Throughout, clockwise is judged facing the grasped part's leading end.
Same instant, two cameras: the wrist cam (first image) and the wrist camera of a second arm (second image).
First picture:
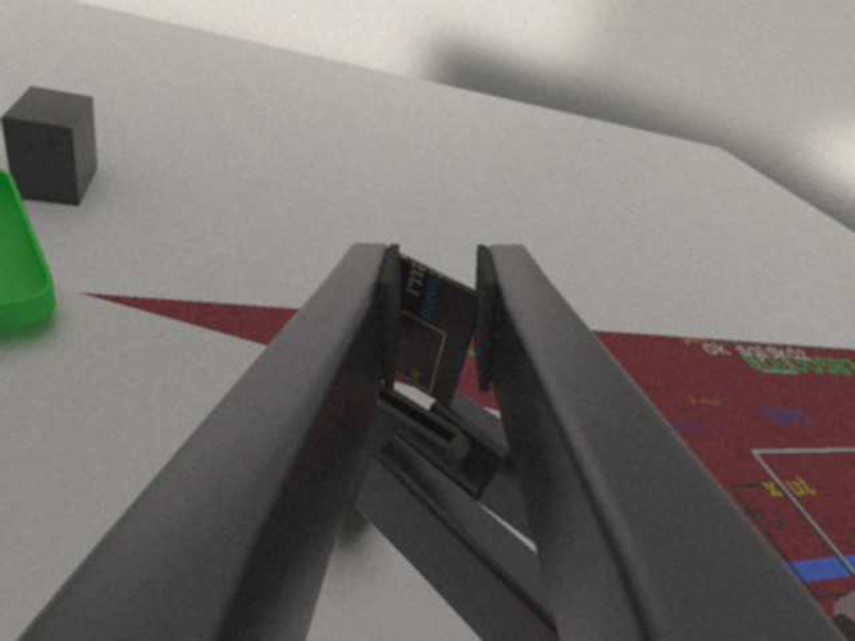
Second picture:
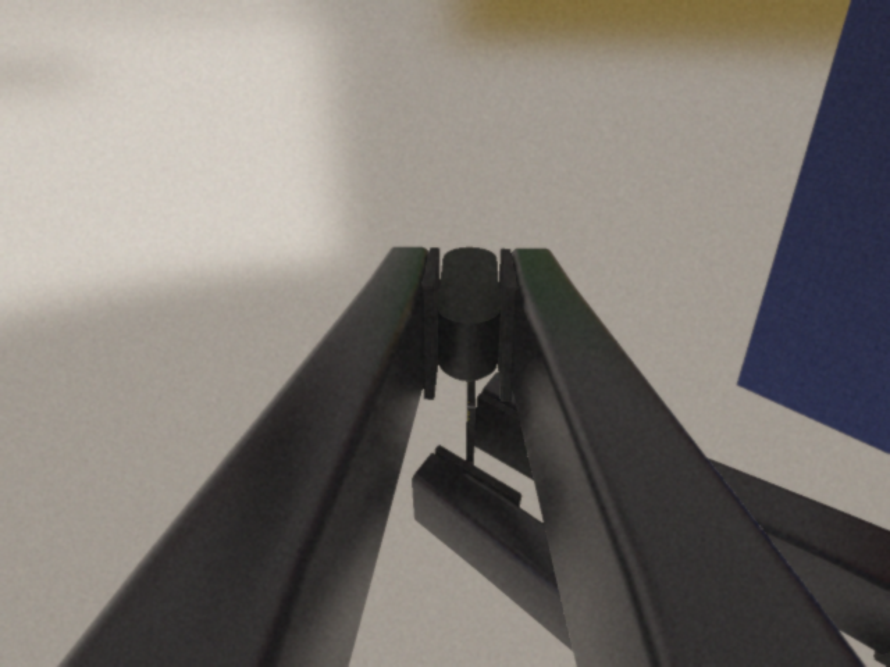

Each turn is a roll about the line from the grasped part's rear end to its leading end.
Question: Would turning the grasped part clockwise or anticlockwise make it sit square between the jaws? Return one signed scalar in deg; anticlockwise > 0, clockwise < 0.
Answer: -33
